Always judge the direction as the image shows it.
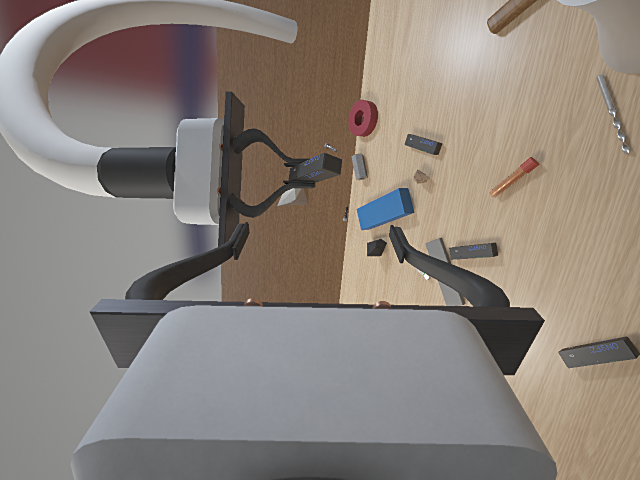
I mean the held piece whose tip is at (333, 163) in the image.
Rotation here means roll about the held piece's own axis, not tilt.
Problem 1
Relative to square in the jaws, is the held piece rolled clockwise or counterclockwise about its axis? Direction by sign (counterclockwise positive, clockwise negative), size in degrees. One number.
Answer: -7
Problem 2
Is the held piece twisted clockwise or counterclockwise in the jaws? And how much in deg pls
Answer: Clockwise, 7 degrees
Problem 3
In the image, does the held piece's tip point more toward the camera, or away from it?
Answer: Toward
